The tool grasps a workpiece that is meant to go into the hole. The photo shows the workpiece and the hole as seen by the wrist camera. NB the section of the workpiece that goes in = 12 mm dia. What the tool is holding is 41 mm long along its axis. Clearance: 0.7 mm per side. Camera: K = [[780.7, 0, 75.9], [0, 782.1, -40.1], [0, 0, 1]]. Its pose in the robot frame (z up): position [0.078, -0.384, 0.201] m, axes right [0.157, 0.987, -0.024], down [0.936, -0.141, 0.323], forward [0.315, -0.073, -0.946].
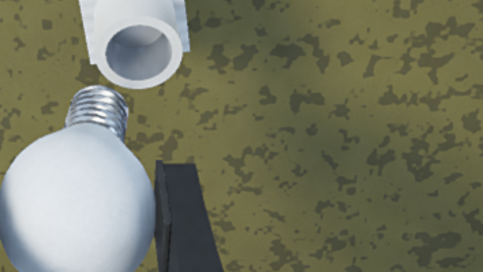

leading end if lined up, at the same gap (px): (140, 69)
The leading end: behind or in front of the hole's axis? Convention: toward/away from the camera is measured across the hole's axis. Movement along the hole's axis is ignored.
behind
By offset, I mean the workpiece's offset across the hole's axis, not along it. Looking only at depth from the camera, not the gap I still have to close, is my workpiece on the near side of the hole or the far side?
It's on the far side.
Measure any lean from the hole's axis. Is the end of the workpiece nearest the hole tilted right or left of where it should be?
right
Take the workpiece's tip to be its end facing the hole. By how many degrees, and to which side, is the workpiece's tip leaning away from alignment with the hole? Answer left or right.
10 degrees, right
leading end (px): (99, 107)
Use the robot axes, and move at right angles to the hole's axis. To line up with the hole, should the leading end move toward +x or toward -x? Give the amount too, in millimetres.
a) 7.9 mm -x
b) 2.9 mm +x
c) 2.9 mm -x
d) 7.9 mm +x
a
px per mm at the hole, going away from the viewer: 4.2
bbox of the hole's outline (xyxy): [105, 24, 172, 80]
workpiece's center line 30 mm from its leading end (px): (73, 222)
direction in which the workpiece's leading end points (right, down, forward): [0.17, -0.46, 0.87]
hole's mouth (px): (138, 53)
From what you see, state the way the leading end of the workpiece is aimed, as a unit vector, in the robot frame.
[-0.13, 0.17, -0.98]
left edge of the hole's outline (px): (105, 55)
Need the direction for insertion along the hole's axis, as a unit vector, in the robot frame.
[-0.15, 0.00, -0.99]
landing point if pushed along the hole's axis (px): (99, 91)
